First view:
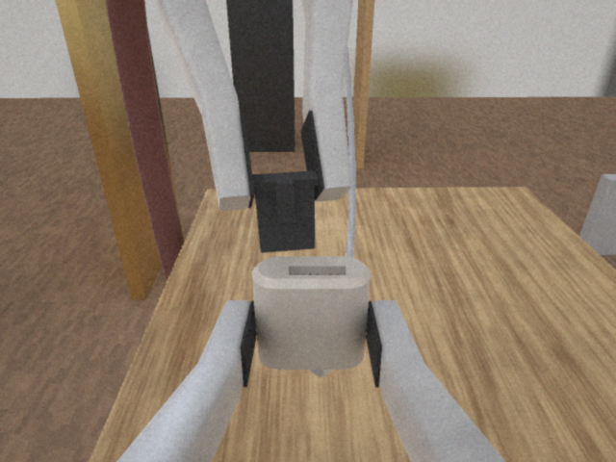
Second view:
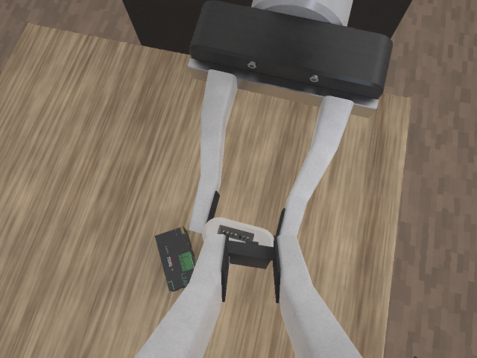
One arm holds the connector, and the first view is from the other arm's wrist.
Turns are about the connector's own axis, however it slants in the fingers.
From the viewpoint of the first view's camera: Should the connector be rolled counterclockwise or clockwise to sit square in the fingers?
Counterclockwise
